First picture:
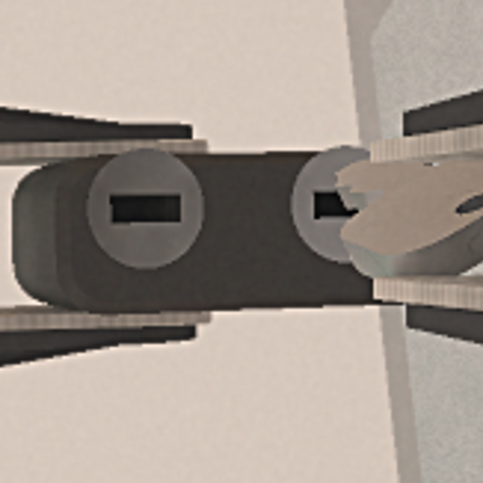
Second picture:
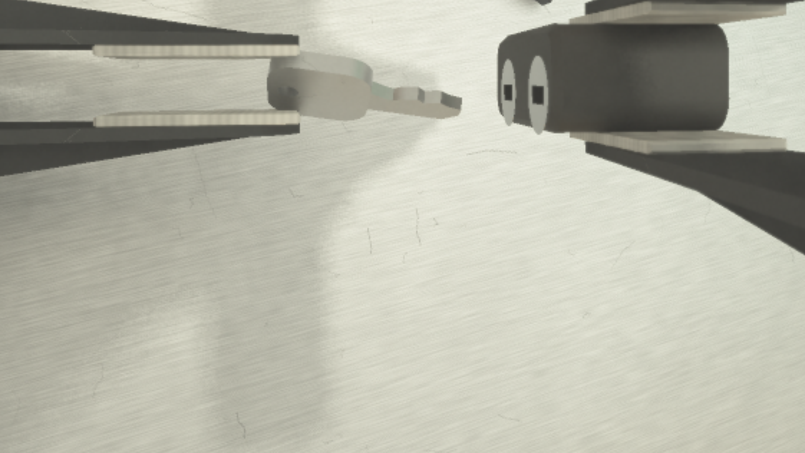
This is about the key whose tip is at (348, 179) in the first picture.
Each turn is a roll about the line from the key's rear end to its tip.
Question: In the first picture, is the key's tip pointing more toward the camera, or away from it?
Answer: Away
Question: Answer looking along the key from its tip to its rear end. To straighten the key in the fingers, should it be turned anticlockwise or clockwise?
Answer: Anticlockwise
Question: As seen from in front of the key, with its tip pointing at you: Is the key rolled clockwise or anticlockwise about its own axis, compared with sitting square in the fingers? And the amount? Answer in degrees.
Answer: 28.5 deg clockwise
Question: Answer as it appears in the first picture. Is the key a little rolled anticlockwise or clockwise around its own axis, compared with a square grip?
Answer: Anticlockwise
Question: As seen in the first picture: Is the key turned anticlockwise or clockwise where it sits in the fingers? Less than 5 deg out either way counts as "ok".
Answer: Anticlockwise
